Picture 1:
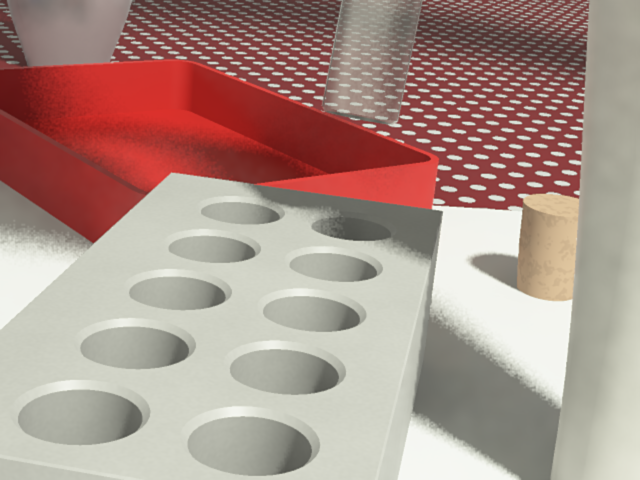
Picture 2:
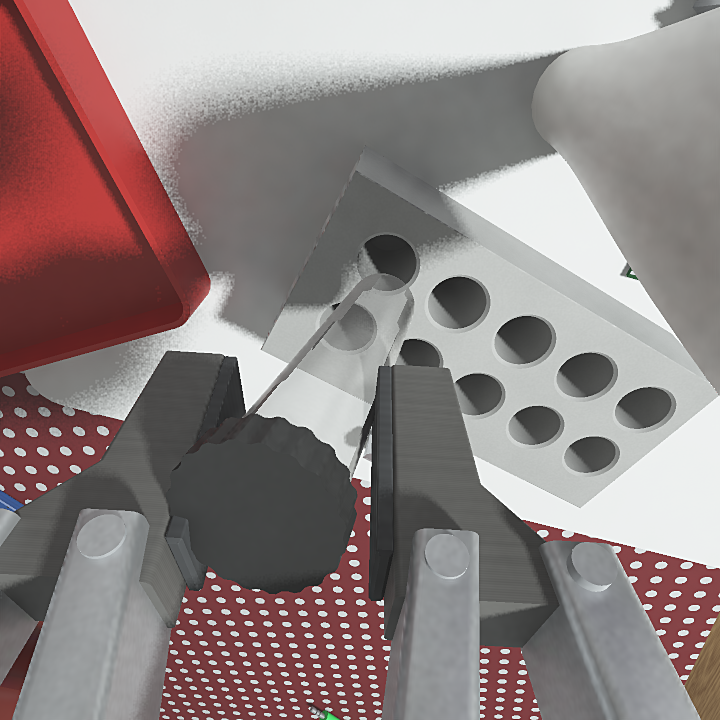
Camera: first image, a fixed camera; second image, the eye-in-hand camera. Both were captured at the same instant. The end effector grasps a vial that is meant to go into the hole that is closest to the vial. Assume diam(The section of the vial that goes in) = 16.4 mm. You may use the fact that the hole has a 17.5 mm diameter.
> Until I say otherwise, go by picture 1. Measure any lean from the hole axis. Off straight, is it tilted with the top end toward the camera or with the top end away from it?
Top away

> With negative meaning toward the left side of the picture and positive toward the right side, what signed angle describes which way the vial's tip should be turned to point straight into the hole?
+5°

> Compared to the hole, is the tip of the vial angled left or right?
Left.

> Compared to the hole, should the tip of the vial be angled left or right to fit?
Right.

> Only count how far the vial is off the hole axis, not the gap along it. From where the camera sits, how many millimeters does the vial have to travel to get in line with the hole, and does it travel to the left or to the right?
0.9 mm, to the right

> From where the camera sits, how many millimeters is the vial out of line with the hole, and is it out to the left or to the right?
0.9 mm, to the left

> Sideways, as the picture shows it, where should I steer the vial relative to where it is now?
Further right
